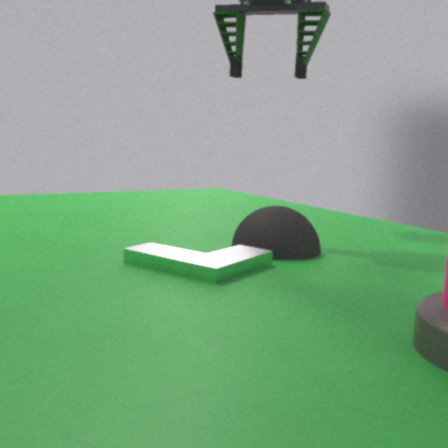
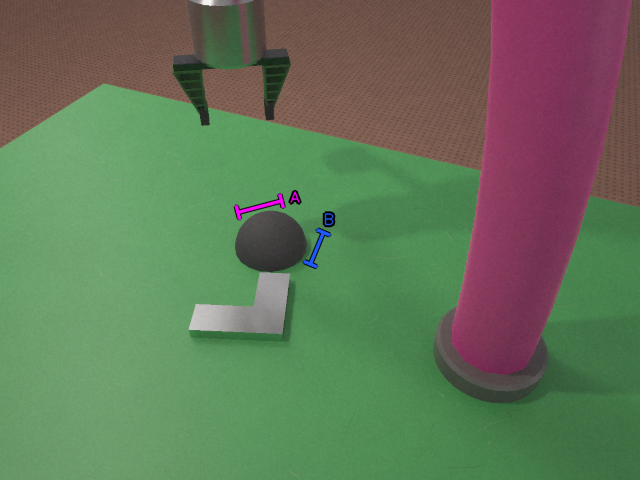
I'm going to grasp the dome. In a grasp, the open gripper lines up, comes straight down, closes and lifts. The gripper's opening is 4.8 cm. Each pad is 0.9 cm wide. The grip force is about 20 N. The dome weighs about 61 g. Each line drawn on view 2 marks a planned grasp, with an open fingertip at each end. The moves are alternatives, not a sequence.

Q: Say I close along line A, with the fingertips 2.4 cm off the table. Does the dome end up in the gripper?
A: No.

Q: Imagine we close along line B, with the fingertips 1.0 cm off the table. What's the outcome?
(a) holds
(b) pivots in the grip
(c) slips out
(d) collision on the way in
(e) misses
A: e
